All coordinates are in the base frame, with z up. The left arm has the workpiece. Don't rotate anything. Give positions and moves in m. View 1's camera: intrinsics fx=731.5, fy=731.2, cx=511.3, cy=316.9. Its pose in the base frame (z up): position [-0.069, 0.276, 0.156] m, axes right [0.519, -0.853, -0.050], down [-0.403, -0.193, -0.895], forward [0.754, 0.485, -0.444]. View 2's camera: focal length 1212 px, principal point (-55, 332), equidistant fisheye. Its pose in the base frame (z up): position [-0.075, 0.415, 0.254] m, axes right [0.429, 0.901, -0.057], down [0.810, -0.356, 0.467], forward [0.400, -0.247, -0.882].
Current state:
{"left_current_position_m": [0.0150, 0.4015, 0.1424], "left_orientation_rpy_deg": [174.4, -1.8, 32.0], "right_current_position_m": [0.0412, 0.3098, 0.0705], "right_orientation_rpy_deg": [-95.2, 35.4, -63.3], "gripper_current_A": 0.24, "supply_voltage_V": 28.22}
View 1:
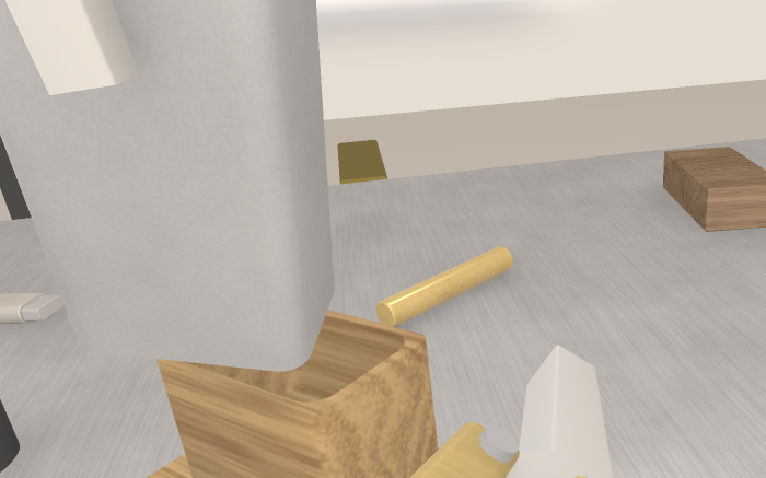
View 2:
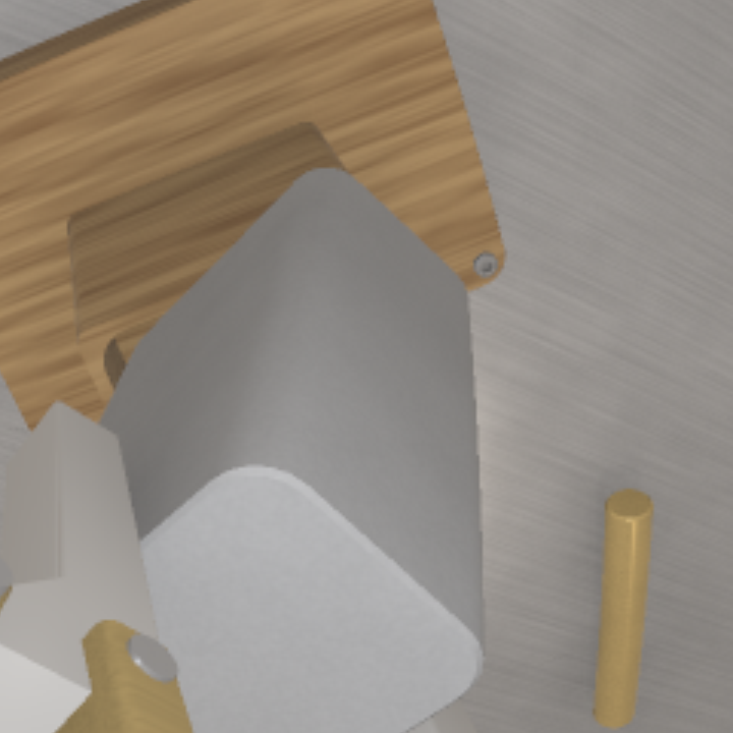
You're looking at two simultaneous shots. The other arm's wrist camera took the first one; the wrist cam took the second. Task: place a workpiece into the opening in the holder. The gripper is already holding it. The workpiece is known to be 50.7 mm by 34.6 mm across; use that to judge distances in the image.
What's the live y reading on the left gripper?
0.4015

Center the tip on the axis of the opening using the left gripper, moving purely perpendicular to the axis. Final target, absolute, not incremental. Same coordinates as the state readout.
[0.0286, 0.3940, 0.1424]
